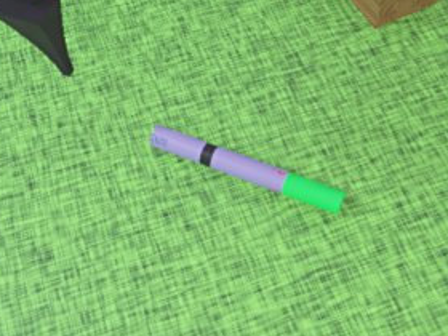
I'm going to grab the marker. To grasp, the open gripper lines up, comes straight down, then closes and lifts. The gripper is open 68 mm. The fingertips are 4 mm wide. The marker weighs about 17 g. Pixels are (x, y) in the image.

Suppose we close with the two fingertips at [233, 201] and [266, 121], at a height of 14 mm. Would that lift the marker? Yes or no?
No
